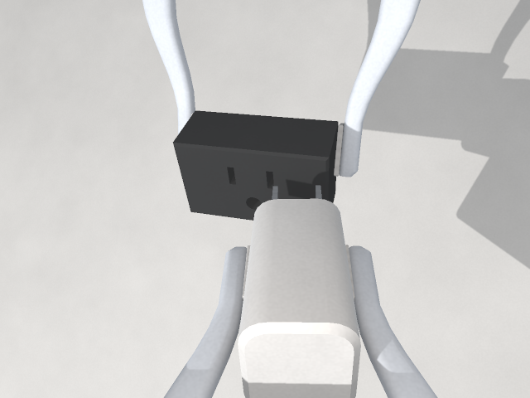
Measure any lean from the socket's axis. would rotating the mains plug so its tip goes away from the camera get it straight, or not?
no
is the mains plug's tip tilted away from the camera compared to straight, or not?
yes
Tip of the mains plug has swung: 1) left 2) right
1
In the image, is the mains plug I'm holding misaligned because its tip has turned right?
No
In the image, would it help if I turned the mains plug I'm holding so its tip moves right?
Yes
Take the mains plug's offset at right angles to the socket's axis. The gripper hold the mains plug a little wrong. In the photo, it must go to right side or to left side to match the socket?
Left side
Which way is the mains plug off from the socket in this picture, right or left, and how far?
Right, 15.2 mm
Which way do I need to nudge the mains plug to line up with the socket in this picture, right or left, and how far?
Left, 15.2 mm
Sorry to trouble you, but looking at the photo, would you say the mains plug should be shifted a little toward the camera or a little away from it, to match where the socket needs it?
away
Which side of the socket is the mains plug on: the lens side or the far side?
the lens side
